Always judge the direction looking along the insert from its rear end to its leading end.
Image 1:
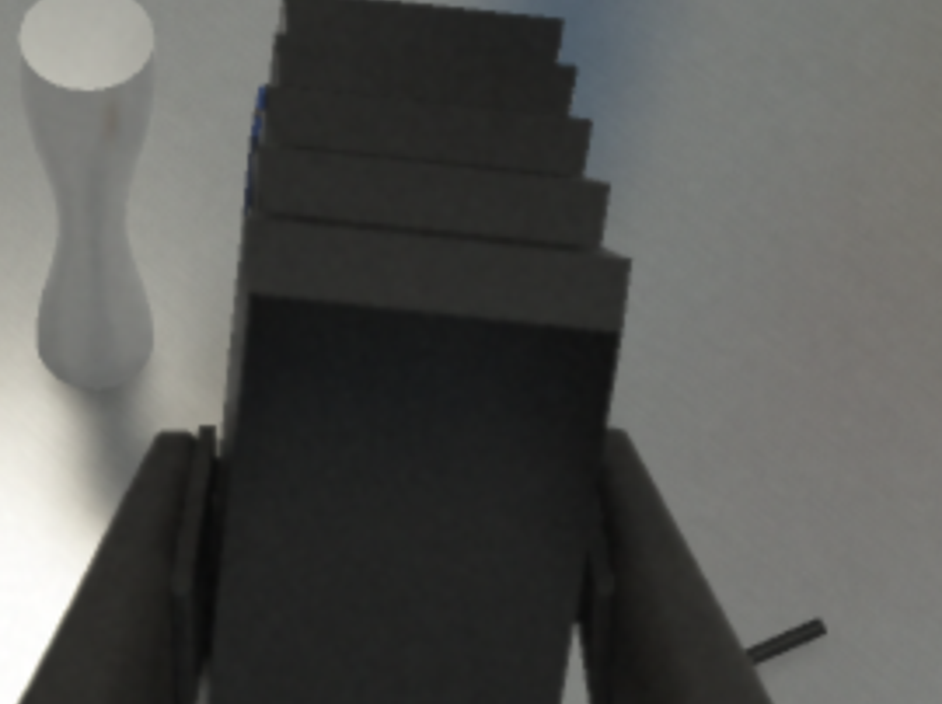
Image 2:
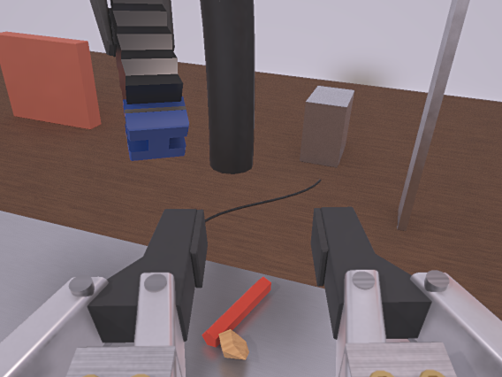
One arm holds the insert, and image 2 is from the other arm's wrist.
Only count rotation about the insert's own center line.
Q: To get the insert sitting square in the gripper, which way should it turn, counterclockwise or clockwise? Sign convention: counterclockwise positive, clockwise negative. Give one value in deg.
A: +7
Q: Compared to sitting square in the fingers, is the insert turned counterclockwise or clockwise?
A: Clockwise
